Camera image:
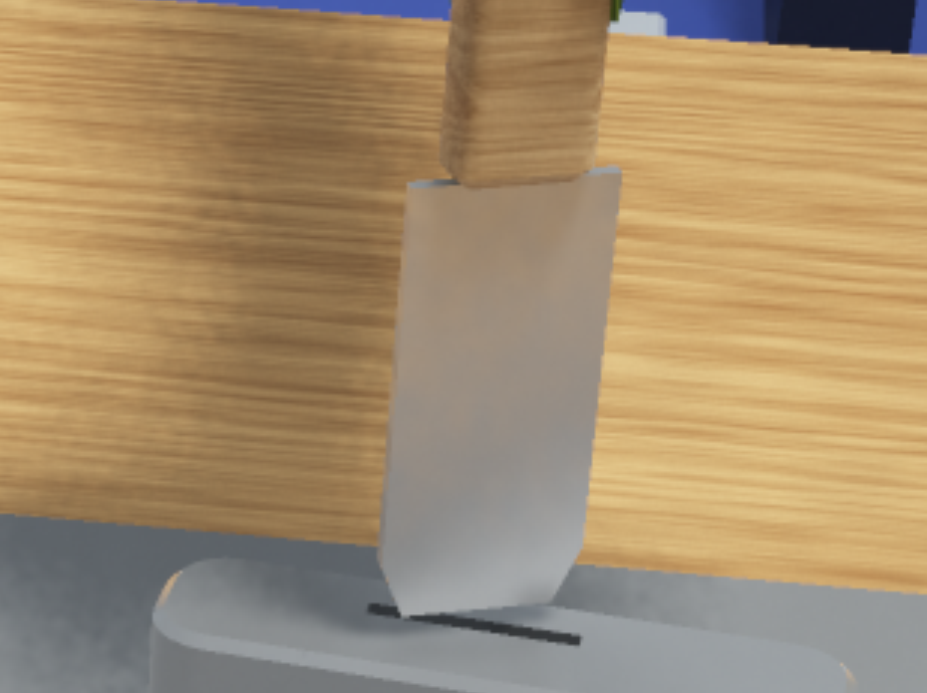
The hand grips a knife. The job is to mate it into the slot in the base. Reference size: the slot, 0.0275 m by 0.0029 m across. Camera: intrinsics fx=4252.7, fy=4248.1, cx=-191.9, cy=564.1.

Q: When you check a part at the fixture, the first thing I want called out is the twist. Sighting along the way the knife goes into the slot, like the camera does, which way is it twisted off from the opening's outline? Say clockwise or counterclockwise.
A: counterclockwise
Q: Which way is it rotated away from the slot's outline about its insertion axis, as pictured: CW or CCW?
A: CCW
